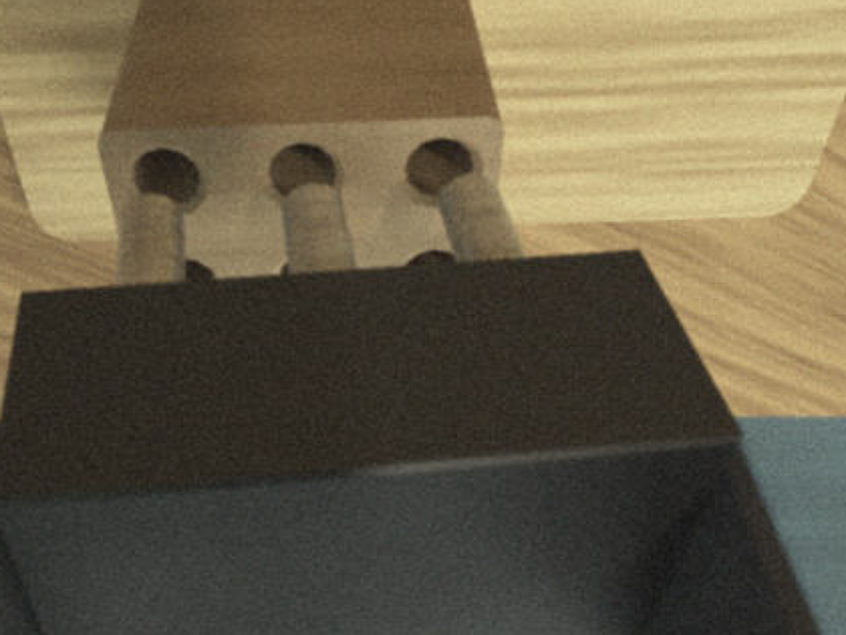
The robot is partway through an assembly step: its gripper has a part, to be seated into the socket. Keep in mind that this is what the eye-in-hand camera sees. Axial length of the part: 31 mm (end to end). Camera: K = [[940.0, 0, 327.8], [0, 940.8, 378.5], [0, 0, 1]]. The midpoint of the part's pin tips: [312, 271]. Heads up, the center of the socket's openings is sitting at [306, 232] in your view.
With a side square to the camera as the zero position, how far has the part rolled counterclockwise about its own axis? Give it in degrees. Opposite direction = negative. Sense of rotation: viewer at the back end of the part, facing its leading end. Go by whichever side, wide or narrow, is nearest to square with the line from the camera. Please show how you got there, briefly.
Across its leading end, its midline runs from [140, 283] to [479, 260]
Square to the camera, that would run from [144, 300] to [480, 243]
So it's rolled about 7° clockwise
Answer: -7
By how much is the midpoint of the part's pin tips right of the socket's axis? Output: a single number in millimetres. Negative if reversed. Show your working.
Leading end at [312, 271], socket at [306, 232]
Gap along the axis ≈ 11.3 mm
Pushed straight in, it lands at [313, 190]
Its miss has a component of 6.6 px right
Scale that way ≈ 11.09 px/mm
Offset = 6.6 / 11.09 = 0.6 mm
Answer: 0.6
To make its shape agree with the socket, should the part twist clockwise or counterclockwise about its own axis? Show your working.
Across its leading end, its midline runs from [140, 283] to [479, 260]
Matched to the socket, that would run from [141, 289] to [480, 254]
So it's rolled about 3° clockwise
Answer: Counterclockwise
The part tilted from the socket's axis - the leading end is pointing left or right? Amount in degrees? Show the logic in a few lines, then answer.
Leading end at [312, 271]
30 mm back along its center line: [367, 599]
If it were straight, that would be at [312, 603]
The difference has a component of 55.8 px right
At about 17.26 px/mm, that's 55.8 / 17.26 = 3.2 mm
Its back end leans asin(3.2 / 30) = 6° that way, so its leading end points left
Answer: Left, 6°
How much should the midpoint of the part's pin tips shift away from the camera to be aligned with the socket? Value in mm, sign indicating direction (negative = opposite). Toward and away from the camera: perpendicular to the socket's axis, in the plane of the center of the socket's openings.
4.7
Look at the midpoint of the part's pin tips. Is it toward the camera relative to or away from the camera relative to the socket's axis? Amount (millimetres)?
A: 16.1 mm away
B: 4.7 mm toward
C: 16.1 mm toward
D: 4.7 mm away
B
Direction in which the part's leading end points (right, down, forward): [-0.12, -0.71, 0.69]
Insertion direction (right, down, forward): [-0.01, -0.72, 0.70]
